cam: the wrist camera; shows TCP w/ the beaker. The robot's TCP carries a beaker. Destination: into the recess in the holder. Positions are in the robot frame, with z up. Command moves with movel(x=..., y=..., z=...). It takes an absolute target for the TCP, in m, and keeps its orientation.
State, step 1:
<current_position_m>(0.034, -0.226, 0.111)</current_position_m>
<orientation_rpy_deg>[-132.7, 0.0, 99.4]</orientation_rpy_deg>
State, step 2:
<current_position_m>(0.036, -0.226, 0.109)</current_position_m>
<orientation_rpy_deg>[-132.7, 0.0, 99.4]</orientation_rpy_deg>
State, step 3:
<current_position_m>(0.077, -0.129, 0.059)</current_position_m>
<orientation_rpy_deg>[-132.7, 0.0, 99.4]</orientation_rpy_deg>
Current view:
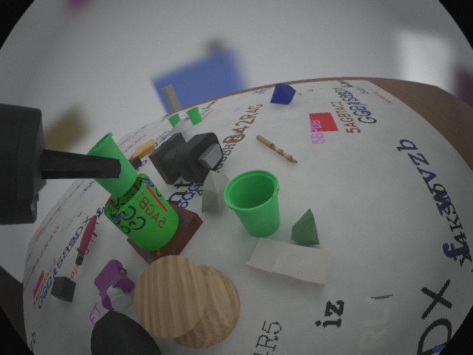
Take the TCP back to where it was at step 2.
movel(x=0.036, y=-0.226, z=0.109)
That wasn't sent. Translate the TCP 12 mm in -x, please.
movel(x=0.065, y=-0.129, z=0.059)
